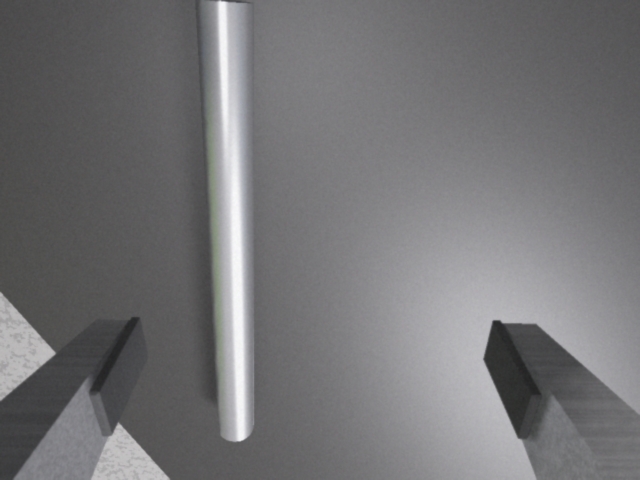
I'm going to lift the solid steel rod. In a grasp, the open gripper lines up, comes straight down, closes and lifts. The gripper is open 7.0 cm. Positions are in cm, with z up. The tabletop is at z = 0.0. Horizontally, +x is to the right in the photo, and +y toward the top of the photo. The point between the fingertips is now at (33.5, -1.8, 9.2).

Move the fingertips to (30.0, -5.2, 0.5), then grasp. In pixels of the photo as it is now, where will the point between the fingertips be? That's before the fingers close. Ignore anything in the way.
(233, 260)

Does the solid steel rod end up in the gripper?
Yes.

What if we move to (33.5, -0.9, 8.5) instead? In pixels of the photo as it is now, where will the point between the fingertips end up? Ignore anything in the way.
(316, 280)

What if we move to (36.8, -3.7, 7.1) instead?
(441, 342)
